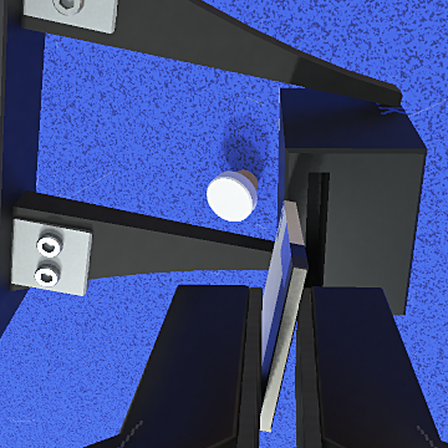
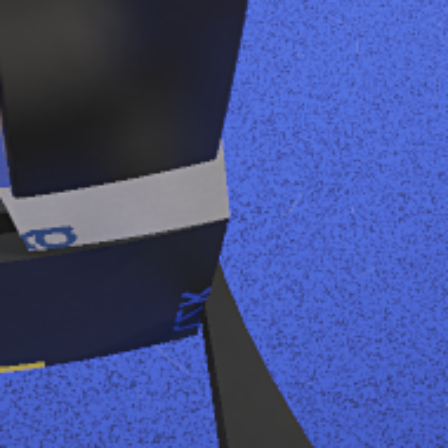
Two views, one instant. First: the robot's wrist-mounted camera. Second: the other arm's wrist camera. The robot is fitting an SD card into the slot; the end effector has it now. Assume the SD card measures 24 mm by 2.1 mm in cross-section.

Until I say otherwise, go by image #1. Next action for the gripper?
Tilt the SD card's tail end 12.3° away from the camera, pivoting on its leading end. Turn it 11.0° counterclockwise, as seen from its tail end. Move the SD card 7.6 mm right and 2.9 mm towards the camera. Then push it straight in.

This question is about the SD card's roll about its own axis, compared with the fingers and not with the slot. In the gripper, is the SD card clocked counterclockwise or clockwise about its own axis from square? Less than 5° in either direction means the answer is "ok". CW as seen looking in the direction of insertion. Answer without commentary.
clockwise

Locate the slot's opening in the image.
(315, 237)

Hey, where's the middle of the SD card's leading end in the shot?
(275, 265)

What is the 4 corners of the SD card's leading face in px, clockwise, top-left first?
(283, 199), (295, 202), (268, 327), (256, 325)

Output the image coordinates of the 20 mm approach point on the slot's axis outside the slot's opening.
(326, 303)

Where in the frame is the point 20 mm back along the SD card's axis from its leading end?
(278, 313)

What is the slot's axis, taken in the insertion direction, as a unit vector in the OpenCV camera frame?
[-0.02, -0.46, 0.89]

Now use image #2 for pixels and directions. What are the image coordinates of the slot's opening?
(84, 211)

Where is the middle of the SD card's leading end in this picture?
(128, 231)

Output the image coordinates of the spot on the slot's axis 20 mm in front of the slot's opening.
(83, 97)

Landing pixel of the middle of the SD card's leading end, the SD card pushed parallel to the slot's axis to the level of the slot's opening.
(126, 247)

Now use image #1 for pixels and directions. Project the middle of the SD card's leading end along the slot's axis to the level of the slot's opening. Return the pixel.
(275, 254)
